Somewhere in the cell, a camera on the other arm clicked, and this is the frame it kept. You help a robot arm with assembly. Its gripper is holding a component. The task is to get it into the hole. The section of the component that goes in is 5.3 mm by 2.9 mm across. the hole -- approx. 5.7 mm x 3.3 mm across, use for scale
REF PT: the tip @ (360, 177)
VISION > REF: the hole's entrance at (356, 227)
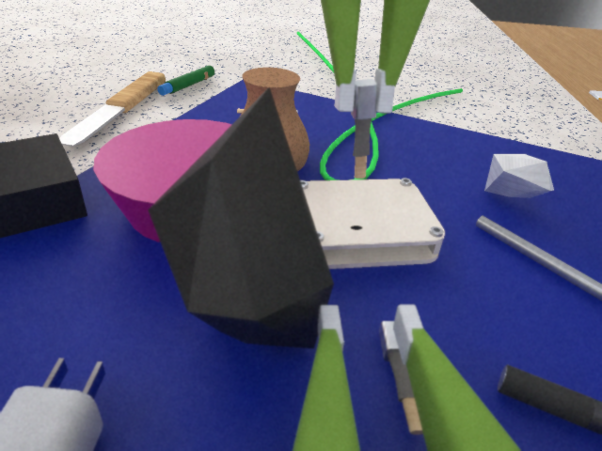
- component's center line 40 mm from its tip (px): (364, 93)
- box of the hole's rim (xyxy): [350, 225, 362, 229]
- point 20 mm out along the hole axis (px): (362, 192)
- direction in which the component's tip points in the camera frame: [0.03, 0.78, 0.62]
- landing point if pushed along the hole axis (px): (353, 218)
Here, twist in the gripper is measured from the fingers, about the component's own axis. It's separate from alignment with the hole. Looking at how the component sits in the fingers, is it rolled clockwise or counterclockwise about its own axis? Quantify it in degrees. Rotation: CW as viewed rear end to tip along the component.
Can't tell exactly from this view: somewhere between 5° clockwise and 31° counterclockwise. A closer look or another angle would help.
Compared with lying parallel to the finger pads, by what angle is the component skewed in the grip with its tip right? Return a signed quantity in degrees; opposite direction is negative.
+6
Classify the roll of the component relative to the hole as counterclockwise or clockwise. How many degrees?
Unclear from this view: somewhere between 16° clockwise and 20° counterclockwise. I'd look again from closer, or from another side.
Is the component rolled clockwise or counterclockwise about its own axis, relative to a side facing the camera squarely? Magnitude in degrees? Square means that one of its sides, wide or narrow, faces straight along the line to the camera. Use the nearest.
Unclear from this view: somewhere between 5° counterclockwise and 41° counterclockwise. A closer look or another angle would help.
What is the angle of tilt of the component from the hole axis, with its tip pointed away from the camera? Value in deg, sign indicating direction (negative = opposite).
+3
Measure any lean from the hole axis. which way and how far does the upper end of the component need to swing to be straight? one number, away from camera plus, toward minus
+3°
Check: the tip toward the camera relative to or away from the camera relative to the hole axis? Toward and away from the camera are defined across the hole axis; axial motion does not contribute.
away
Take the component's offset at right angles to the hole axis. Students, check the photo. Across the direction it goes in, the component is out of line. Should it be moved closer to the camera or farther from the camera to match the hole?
Closer
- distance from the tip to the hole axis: 7 mm
